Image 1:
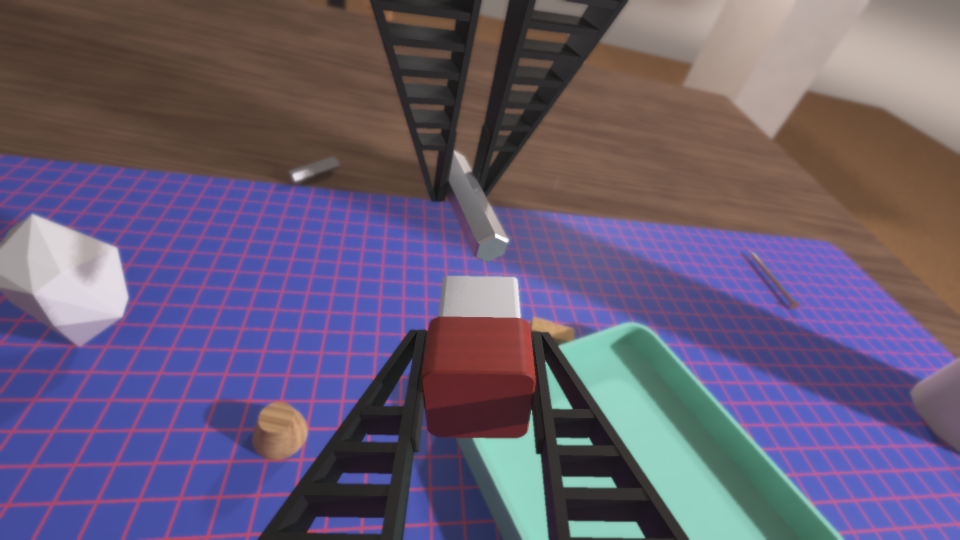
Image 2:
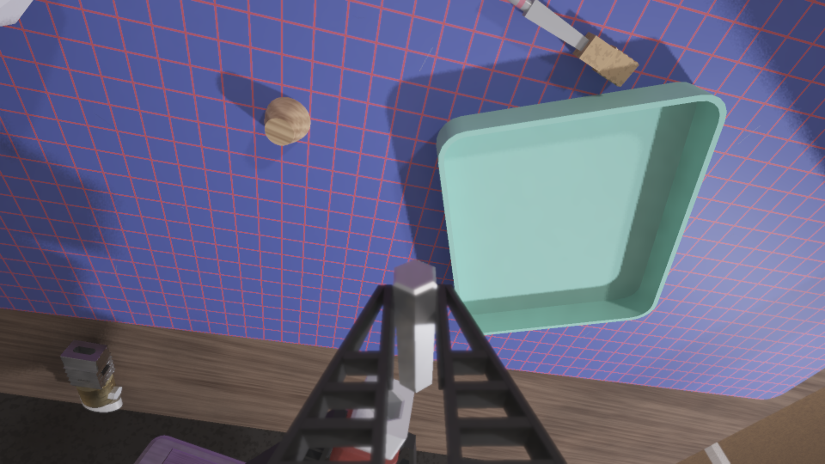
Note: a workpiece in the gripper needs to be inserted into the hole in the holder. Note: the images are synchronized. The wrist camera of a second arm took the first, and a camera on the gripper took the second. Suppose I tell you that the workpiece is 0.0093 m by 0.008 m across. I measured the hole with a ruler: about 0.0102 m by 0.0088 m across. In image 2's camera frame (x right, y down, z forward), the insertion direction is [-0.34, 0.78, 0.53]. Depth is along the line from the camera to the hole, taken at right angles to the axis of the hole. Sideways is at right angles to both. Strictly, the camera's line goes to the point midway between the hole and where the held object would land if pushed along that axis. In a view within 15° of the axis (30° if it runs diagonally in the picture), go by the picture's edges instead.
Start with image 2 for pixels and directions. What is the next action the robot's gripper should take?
Tilt the workpiece's tail end 15.8° right and 13.9° away from the camera, pivoting on its leading end. Roll it 10.2° clockwise, as seen from its tail end. Move the workpiece 3.0 mm left and 0.8 mm away from the camera. Then slide it straight in.
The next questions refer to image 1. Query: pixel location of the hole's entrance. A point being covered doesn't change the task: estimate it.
[479, 306]
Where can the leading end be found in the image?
[491, 249]
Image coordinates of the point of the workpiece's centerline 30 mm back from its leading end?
[456, 176]
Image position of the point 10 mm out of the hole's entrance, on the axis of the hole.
[480, 275]
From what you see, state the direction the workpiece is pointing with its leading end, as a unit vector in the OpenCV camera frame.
[0.31, 0.71, -0.63]
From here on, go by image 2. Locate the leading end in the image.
[415, 376]
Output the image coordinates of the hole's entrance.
[386, 403]
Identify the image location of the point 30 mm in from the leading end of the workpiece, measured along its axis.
[414, 299]
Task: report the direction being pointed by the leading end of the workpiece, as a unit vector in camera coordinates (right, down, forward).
[0.01, 0.77, 0.64]
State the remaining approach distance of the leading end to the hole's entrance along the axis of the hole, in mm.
17.3 mm
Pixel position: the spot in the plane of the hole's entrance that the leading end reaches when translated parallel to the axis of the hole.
[394, 411]
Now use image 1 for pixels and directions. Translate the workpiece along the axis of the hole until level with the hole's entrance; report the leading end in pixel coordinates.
[492, 300]
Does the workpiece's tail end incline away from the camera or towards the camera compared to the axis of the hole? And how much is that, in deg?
towards, 9.3°
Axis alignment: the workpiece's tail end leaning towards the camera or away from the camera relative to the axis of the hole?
towards
